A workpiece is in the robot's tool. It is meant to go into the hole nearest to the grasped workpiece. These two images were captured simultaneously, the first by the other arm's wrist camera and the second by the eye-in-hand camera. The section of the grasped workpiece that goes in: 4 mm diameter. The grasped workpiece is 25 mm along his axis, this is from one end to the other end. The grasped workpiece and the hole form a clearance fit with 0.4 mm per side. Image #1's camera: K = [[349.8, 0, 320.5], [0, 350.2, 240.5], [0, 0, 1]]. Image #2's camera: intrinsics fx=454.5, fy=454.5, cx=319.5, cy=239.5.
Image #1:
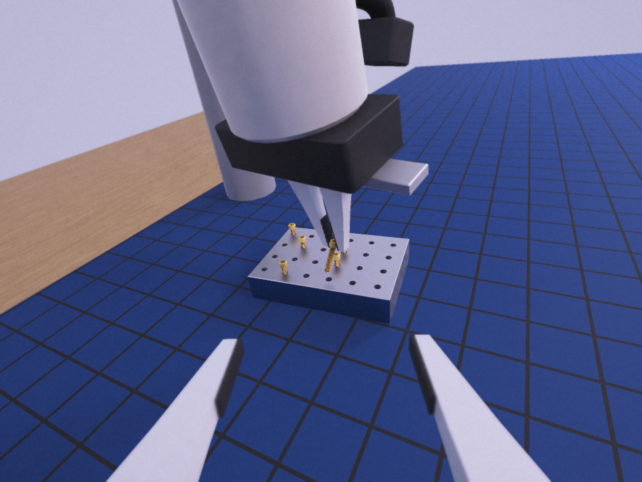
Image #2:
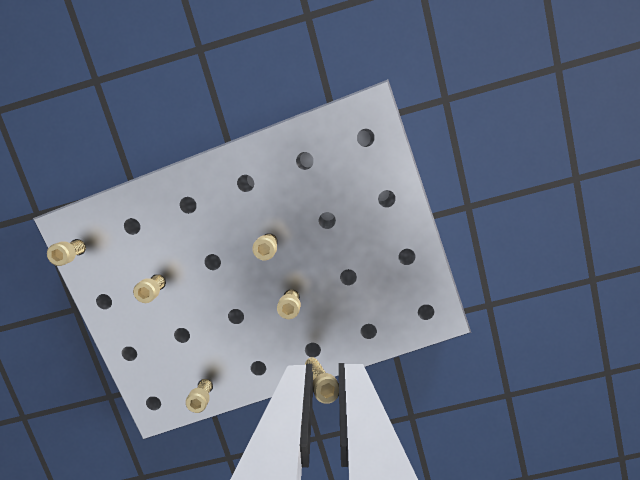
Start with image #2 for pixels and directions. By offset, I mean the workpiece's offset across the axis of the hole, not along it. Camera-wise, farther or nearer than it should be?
Farther
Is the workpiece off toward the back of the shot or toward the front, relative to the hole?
Toward the back
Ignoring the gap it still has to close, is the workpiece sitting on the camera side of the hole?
No
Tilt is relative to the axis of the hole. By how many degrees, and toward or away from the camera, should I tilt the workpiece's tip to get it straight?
14.1 degrees, toward the camera.
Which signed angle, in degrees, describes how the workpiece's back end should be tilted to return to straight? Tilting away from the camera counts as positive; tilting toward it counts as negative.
+14.1°
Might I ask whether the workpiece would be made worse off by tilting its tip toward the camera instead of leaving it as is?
No
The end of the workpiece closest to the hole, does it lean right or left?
It leans left.
